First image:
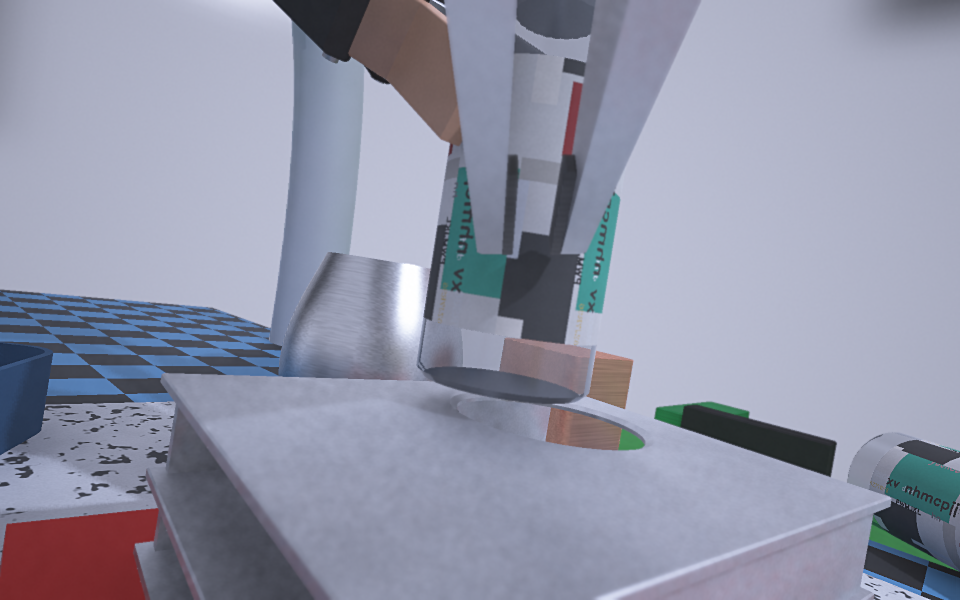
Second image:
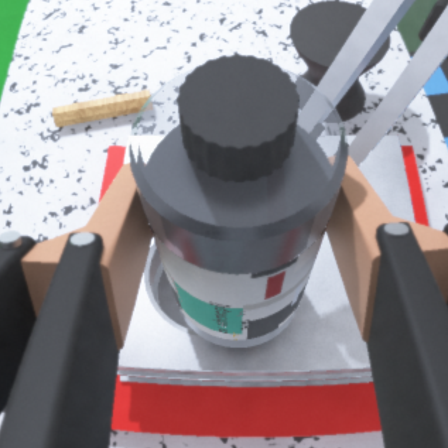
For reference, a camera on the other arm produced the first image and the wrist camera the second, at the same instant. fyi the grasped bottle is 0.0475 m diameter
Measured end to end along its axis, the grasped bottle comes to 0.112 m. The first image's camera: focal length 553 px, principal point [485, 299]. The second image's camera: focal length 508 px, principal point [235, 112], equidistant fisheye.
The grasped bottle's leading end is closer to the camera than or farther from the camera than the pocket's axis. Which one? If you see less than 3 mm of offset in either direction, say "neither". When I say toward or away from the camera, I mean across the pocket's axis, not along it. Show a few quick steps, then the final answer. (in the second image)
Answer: The second image: lower end at [238, 289], pocket at [211, 271]
The first image: lower end at [501, 383], pocket at [549, 416]
Let g be the gap along the axis, d the offset away from the second image's camera, and s the offset to the right in the second image
s ≈ 9.4 mm
In the second image it looks -8.5 mm out along the axis: 0.36 g + 0.93 d - 0.06 s = -8.5
In the first image it looks 6.3 mm out along the axis: 0.98 g - 0.11 d - 0.16 s = 6.3
Solving: g = 6.7 mm, d = -11.1 mm
Answer: Closer
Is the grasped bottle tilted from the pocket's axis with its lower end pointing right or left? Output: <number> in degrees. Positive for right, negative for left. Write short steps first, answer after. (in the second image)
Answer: Lower end at [238, 289]
50 mm back along its center line: [238, 234]
If it were straight, that would be at [235, 234]
The difference has a component of 2.7 px right
At about 3.41 px/mm, that's 2.7 / 3.41 = 0.8 mm
Its top leans asin(0.8 / 50) = 1° that way, so its lower end points left
Answer: -1
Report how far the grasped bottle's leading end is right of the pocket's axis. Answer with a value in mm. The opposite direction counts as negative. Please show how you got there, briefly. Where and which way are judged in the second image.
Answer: Lower end at [238, 289], pocket at [211, 271]
Gap along the axis ≈ 6.7 mm
Pushed straight in, it lands at [238, 294]
Its miss has a component of 23.7 px right
Scale that way ≈ 2.52 px/mm
Offset = 23.7 / 2.52 = 9.4 mm
Answer: 9.4
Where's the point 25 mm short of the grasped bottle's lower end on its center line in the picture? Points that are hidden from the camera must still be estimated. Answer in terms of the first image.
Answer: [515, 293]
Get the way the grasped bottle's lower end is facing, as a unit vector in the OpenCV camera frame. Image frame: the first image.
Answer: [-0.15, 0.99, 0.03]
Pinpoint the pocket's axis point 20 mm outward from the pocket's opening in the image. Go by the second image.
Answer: [208, 251]
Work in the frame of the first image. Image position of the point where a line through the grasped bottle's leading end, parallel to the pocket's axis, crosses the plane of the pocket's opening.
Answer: [497, 407]
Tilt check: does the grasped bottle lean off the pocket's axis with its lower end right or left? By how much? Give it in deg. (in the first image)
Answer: 1° right
